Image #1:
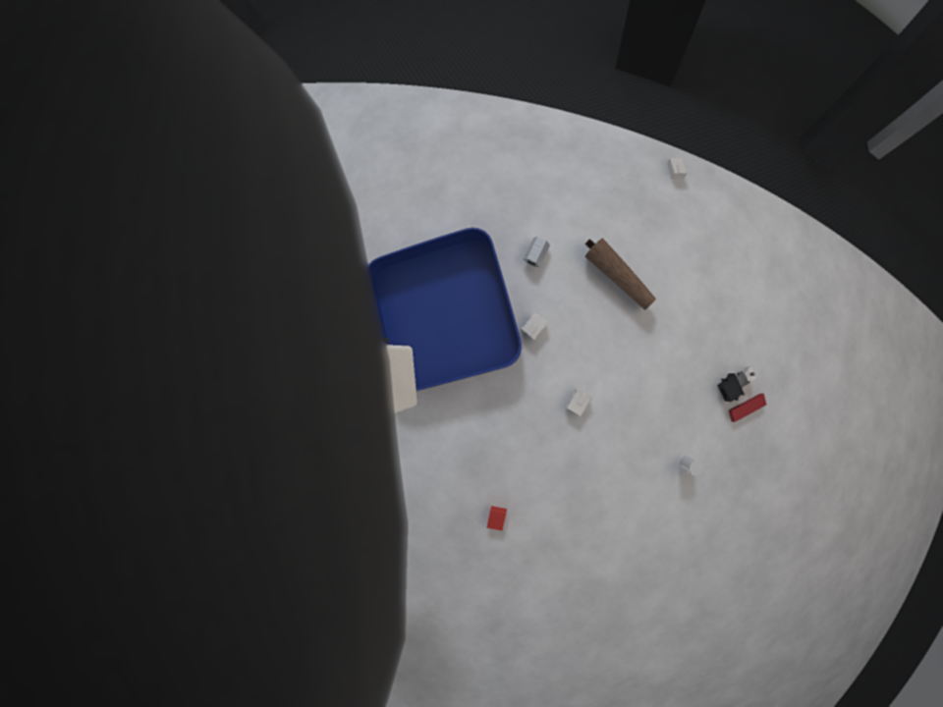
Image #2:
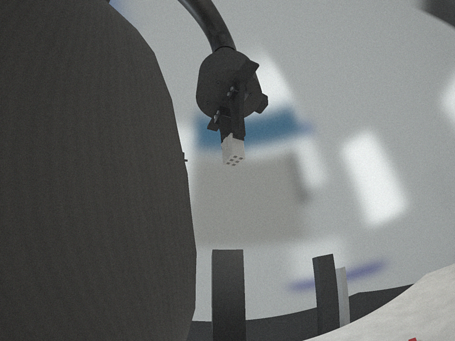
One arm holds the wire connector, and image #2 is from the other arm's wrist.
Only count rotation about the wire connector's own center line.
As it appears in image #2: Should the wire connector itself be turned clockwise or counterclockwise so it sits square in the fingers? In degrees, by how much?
counterclockwise, 5°
